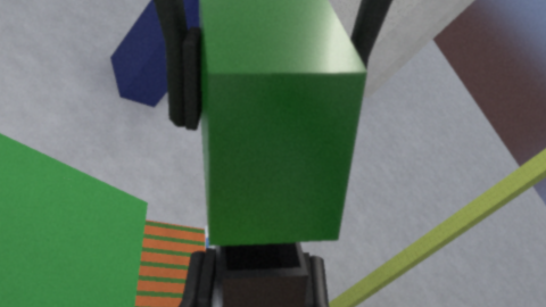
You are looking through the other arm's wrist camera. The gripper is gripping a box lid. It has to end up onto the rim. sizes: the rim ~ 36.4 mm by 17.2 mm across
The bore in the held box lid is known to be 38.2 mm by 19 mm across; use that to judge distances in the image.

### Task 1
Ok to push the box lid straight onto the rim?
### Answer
Yes. It's lined up and straight, so guide it straight on.
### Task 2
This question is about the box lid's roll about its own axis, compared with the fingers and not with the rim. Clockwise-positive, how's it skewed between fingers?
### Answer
-10°
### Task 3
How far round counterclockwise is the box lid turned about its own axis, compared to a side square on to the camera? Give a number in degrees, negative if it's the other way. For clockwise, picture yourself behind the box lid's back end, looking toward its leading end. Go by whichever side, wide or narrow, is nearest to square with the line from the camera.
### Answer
9
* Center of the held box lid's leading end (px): (260, 174)
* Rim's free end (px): (256, 218)
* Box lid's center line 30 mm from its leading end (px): (269, 40)
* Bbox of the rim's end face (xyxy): [213, 169, 308, 279]
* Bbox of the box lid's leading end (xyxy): [200, 119, 338, 247]
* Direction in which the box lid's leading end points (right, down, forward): [-0.05, 0.80, 0.60]
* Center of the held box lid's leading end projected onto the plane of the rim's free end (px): (258, 217)
